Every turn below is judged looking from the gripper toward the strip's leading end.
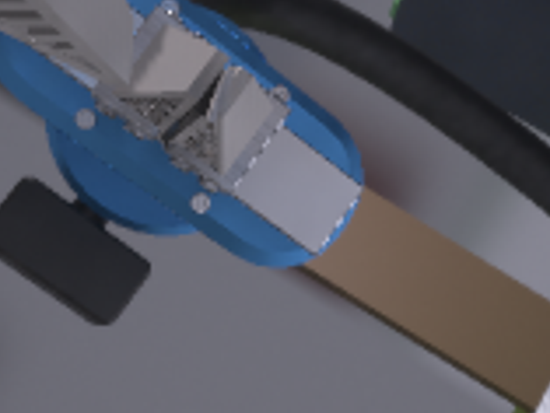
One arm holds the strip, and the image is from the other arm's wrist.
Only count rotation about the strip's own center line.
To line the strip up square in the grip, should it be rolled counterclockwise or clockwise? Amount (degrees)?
15.4° counterclockwise
